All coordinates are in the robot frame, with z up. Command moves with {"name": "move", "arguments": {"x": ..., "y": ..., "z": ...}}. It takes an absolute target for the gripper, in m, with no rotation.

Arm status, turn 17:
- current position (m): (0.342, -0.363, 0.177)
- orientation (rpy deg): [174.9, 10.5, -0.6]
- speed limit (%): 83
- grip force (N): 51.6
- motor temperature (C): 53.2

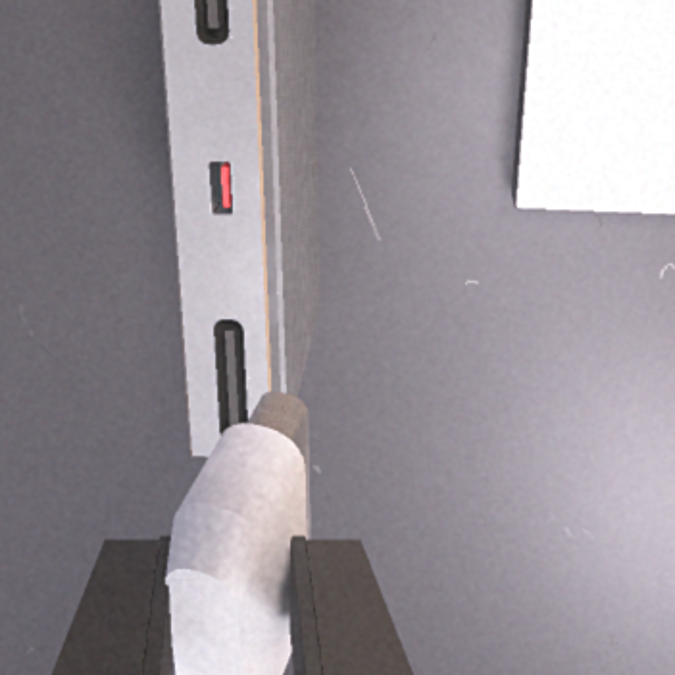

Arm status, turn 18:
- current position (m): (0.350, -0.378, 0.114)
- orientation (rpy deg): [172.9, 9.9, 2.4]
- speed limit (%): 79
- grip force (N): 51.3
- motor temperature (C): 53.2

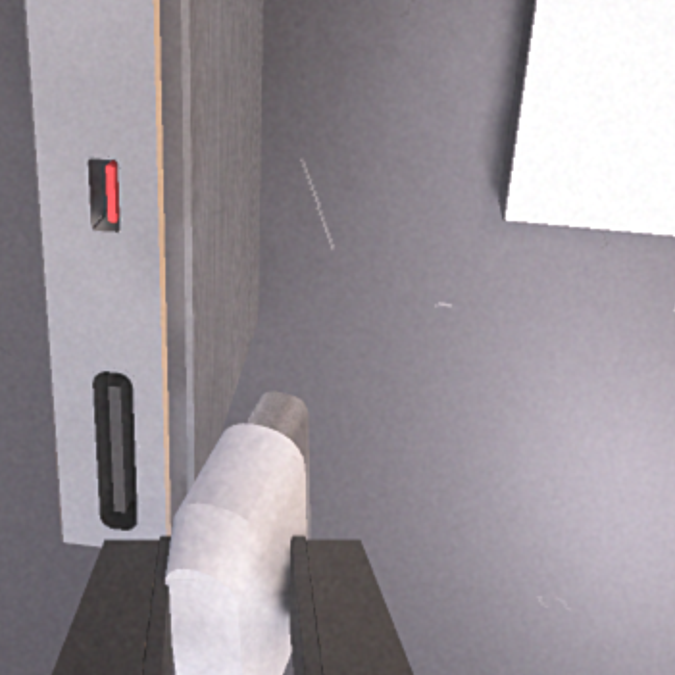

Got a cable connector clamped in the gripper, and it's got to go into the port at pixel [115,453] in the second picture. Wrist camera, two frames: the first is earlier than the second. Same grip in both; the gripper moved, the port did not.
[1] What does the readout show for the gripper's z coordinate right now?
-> 0.114
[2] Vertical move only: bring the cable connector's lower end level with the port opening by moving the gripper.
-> {"name": "move", "arguments": {"x": 0.350, "y": -0.378, "z": 0.088}}
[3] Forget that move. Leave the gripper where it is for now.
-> {"name": "move", "arguments": {"x": 0.350, "y": -0.378, "z": 0.114}}
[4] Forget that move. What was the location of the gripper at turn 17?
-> (0.342, -0.363, 0.177)
